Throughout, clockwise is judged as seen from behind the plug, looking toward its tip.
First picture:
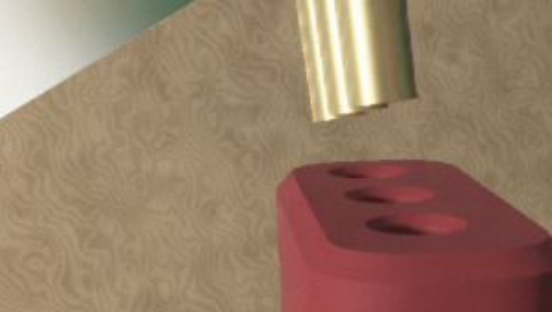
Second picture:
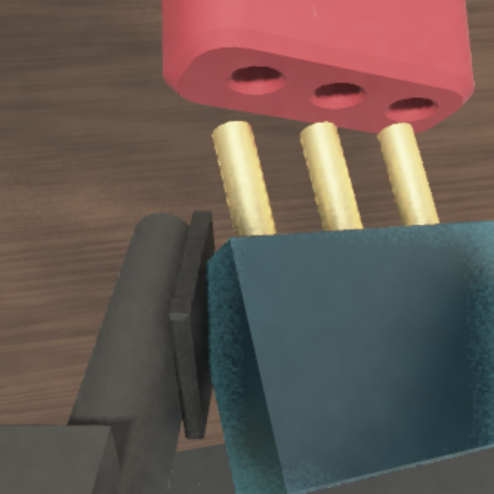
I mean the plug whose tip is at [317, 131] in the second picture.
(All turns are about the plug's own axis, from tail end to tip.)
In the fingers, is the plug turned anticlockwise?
no

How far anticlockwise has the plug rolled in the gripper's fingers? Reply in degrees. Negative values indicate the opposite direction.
-28
